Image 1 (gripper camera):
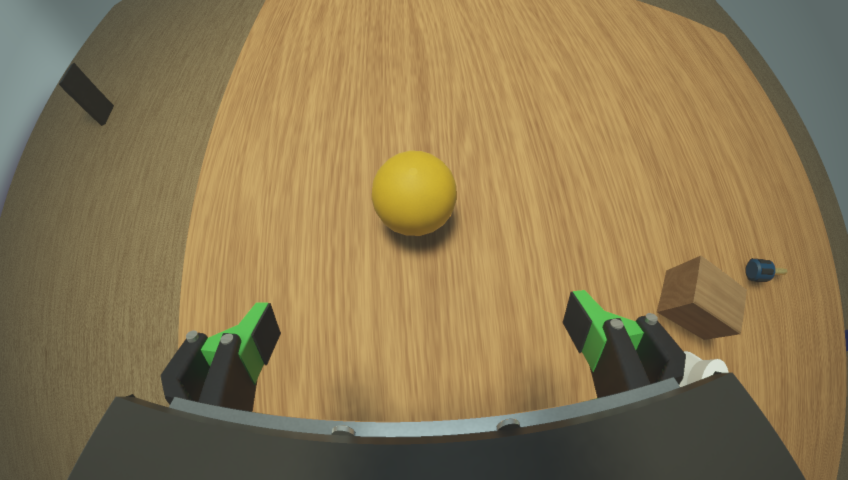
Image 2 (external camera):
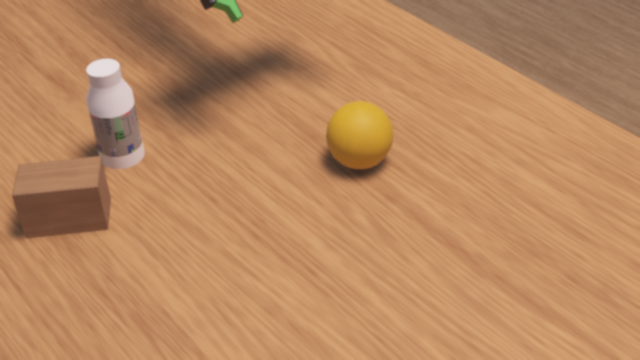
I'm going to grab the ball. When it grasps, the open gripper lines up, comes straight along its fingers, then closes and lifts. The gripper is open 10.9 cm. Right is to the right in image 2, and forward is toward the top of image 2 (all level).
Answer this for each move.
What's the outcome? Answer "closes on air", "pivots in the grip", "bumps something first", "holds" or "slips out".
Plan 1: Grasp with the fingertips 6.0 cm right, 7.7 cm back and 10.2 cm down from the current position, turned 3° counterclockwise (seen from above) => holds
